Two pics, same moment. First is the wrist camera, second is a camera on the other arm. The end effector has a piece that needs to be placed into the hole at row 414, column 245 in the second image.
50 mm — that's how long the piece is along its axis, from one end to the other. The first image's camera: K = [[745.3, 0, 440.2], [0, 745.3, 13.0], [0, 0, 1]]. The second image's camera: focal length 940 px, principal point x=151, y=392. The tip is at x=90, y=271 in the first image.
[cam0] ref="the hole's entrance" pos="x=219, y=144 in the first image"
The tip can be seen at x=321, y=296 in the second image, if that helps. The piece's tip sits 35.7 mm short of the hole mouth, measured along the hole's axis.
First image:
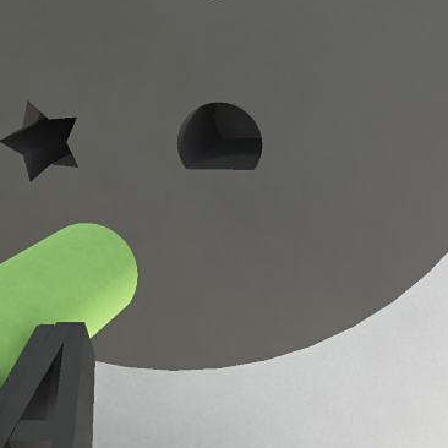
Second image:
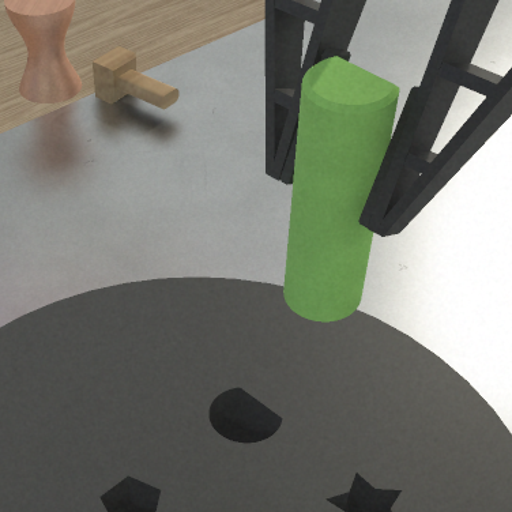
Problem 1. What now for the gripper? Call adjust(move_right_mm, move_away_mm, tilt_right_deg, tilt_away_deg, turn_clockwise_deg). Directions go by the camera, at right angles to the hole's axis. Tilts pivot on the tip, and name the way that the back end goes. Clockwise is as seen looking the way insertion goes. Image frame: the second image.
adjust(-13.7, -2.6, 0, 4, 1)
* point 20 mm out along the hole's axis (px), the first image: x=185, y=174
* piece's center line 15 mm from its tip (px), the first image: x=32, y=313
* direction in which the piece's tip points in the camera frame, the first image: [0.04, -0.02, 1.00]
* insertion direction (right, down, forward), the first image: [0.00, -0.08, 1.00]
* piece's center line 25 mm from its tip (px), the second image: x=334, y=200
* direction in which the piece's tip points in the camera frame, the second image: [0.05, 0.61, 0.79]
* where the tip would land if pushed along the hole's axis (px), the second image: x=306, y=412
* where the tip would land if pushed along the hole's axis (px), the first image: x=174, y=194
